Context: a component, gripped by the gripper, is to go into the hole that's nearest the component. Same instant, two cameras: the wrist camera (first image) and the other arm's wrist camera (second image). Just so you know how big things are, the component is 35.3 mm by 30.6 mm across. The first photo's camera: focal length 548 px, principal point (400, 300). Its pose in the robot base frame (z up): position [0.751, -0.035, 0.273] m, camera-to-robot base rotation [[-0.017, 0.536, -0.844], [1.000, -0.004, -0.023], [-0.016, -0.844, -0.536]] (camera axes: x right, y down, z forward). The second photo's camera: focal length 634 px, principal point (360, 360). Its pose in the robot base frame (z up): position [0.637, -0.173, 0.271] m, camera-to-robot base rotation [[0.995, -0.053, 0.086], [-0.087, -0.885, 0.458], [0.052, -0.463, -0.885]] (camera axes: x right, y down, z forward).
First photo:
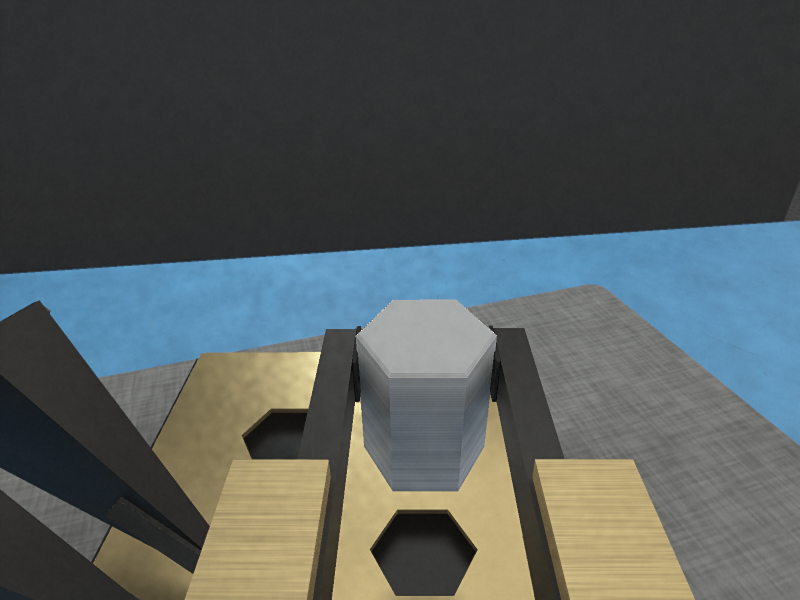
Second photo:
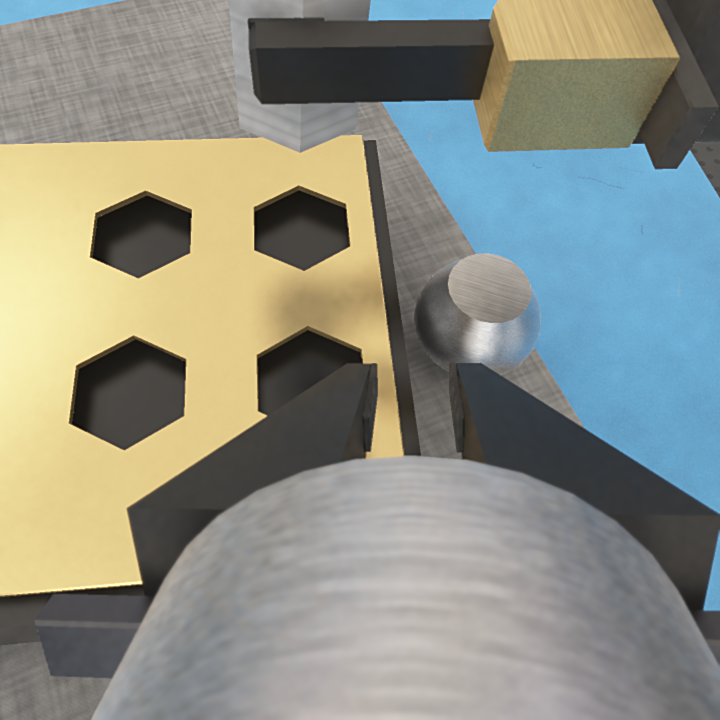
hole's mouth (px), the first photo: (423, 549)
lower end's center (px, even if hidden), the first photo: (424, 448)
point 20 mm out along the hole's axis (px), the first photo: (424, 512)
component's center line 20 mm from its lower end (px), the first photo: (424, 400)
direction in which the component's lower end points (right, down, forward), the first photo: [0.01, 0.82, 0.57]
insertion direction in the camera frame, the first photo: [0.02, 0.84, 0.54]
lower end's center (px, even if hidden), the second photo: (296, 107)
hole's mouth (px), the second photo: (301, 226)
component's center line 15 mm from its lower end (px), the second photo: (297, 58)
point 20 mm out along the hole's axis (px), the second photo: (299, 185)
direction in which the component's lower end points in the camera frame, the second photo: [-0.10, 0.47, 0.88]
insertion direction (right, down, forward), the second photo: [-0.05, 0.46, 0.88]
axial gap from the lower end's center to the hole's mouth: 50.1 mm
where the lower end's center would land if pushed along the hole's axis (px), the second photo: (302, 227)
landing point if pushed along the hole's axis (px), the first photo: (422, 550)
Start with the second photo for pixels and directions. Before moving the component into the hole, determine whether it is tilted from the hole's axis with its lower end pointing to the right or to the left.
left
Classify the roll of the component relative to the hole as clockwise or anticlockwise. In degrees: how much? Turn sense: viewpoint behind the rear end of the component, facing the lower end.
0°
